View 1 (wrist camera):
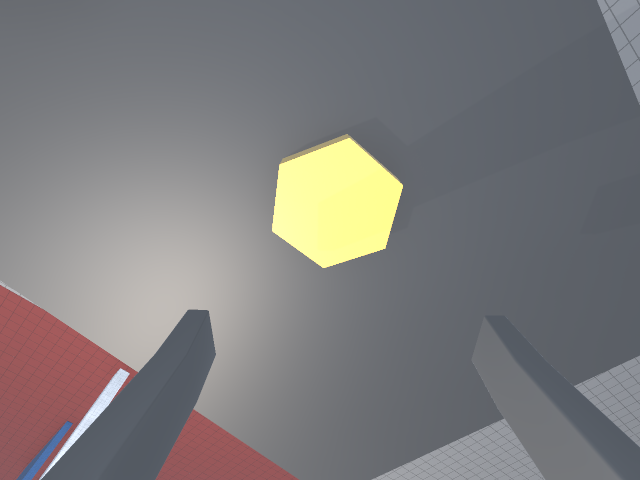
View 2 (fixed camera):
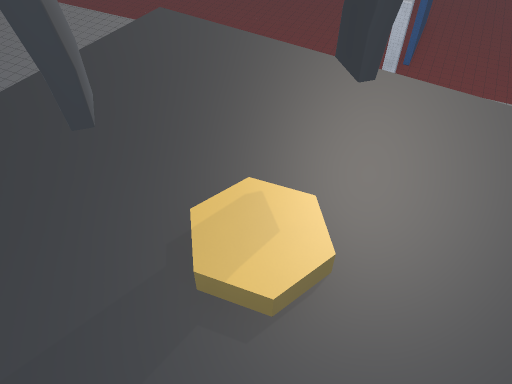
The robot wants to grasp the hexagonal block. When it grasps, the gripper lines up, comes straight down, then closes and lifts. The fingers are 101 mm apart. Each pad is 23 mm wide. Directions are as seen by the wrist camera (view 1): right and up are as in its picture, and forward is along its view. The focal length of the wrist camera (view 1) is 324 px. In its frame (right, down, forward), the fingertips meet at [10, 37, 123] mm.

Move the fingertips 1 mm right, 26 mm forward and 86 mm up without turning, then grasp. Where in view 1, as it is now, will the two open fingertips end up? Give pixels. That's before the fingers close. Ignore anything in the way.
[233, 130] and [452, 134]

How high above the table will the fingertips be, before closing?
3 mm

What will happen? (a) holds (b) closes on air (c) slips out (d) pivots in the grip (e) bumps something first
c
